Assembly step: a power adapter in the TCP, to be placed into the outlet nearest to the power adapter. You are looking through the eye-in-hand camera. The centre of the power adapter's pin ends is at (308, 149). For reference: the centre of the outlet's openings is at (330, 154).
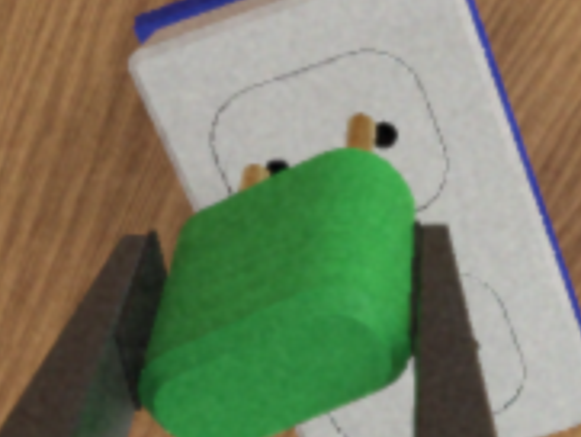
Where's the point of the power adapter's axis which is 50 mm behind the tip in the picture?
(275, 365)
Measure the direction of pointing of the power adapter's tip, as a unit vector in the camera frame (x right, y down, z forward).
[-0.06, -0.64, 0.76]
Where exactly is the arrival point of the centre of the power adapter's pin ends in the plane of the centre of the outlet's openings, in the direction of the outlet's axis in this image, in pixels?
(315, 120)
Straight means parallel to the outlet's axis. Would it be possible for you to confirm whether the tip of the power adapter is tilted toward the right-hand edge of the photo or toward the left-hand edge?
It is tilted toward the right-hand edge.
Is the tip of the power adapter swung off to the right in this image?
Yes.
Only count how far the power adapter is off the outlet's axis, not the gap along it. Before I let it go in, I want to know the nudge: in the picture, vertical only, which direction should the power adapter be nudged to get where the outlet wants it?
Down
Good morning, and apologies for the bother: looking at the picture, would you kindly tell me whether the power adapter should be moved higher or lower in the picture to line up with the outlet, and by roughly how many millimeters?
Lower, by 5.8 mm
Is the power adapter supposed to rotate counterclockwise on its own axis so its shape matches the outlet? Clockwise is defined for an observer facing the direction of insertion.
no
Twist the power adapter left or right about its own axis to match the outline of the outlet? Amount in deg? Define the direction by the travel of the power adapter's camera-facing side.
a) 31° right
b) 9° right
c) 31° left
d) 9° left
b
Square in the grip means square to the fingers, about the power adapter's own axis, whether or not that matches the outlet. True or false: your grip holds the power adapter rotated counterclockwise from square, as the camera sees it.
True
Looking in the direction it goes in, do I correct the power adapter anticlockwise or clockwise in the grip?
clockwise
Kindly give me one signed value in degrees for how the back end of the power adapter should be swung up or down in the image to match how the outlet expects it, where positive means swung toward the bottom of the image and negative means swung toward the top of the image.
-18°
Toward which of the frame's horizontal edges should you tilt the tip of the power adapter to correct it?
Toward the bottom edge
